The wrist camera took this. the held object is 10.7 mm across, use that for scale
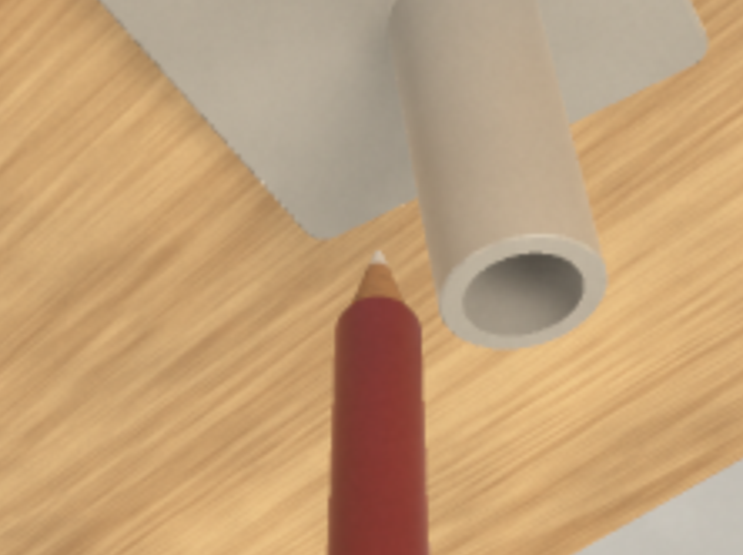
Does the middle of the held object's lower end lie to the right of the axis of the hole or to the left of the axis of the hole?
Left

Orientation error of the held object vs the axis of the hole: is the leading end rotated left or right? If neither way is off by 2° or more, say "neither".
Right

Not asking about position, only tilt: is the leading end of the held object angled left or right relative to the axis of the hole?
Right

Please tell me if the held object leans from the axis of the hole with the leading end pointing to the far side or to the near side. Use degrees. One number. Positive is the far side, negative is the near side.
19

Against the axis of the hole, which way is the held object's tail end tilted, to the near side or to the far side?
Near side

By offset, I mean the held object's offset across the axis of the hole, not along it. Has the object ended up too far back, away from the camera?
No

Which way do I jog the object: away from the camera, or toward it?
away

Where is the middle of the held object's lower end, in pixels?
(378, 254)

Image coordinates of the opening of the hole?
(523, 295)

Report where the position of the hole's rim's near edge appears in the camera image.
(517, 255)

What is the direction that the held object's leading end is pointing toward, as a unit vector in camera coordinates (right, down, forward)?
[0.00, -0.66, 0.75]

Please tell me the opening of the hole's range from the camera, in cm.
24.7 cm

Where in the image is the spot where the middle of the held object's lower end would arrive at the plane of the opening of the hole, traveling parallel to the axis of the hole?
(372, 217)
